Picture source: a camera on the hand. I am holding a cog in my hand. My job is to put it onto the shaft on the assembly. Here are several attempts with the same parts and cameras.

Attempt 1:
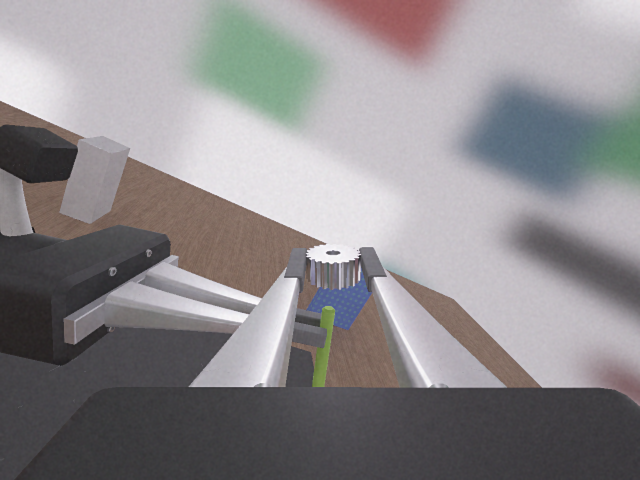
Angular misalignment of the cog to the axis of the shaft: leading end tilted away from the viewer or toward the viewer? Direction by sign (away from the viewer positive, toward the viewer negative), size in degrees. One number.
3
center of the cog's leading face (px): (333, 277)
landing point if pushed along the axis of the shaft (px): (329, 307)

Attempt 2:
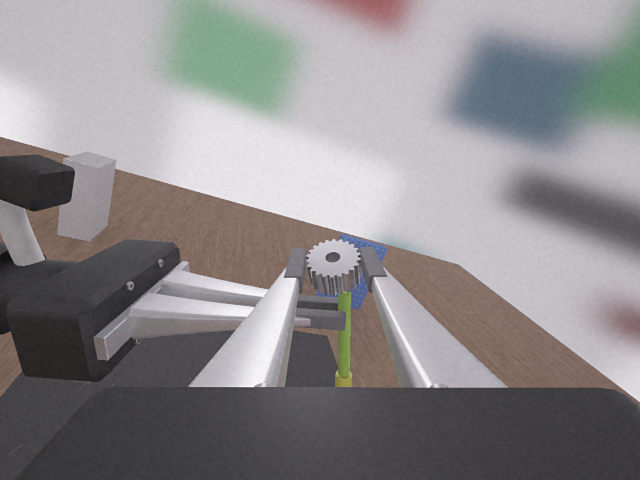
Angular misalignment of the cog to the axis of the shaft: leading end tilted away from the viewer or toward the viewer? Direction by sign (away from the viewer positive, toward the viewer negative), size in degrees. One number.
23
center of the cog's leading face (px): (335, 275)
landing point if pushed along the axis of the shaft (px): (335, 292)

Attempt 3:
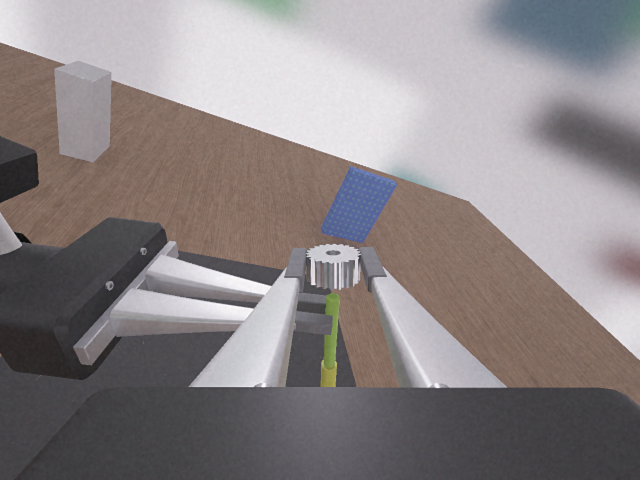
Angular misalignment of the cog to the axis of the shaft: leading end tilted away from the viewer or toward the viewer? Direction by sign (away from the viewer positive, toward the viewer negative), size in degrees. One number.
-13
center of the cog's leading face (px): (333, 277)
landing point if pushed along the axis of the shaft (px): (332, 291)

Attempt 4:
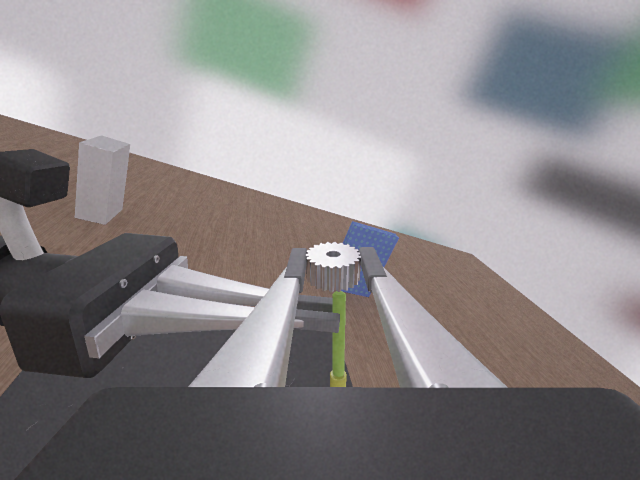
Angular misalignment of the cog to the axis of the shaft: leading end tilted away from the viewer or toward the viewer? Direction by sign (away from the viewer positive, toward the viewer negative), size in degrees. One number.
4
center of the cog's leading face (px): (332, 277)
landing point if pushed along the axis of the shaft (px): (332, 292)

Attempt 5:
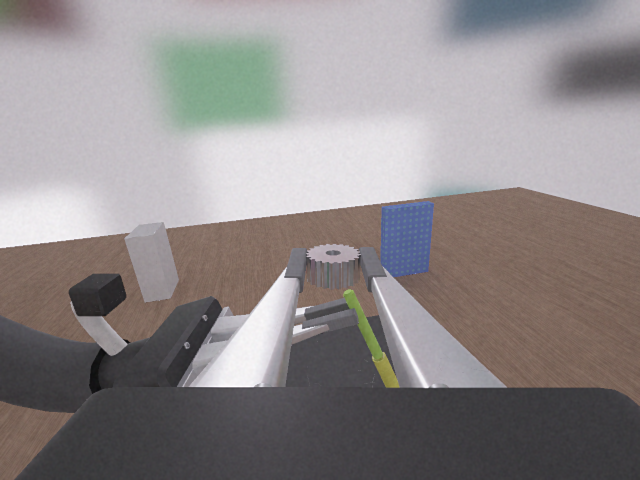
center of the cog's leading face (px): (333, 277)
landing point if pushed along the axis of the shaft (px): (352, 317)

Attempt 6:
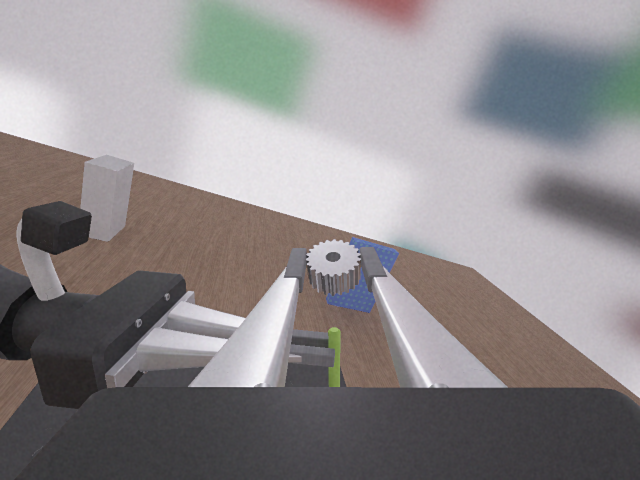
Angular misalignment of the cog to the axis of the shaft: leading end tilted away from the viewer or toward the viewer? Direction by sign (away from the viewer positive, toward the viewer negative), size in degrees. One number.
20
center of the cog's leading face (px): (334, 275)
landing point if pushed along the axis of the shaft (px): (334, 334)

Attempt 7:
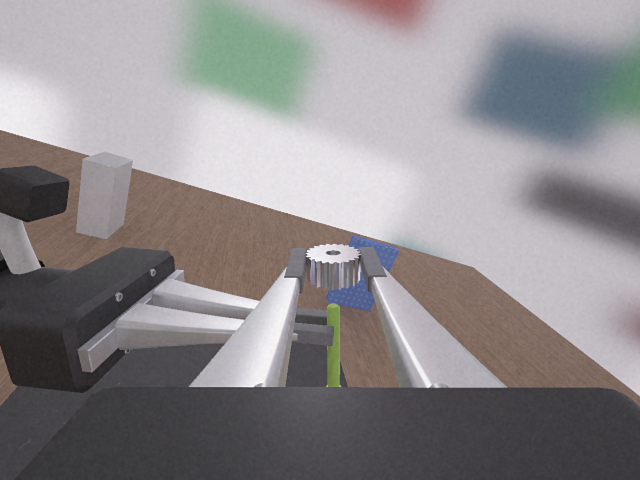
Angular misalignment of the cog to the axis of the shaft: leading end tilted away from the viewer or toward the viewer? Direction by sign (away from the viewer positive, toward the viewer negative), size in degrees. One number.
0
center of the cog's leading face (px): (333, 277)
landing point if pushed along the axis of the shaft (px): (333, 305)

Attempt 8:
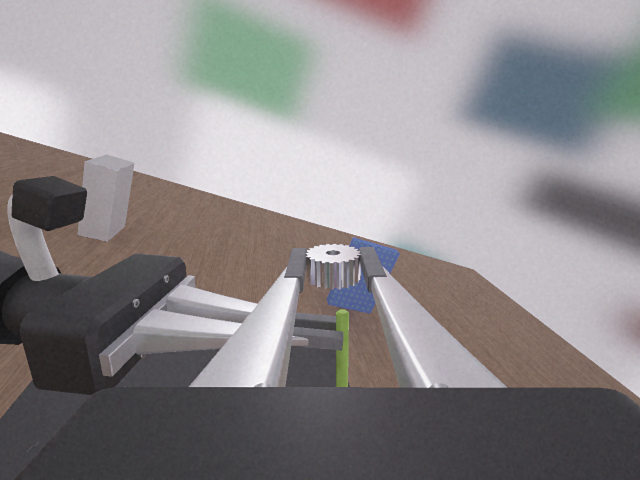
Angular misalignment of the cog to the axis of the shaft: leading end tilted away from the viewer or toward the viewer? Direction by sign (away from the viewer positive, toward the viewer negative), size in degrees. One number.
0
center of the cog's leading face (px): (333, 277)
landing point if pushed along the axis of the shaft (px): (333, 315)
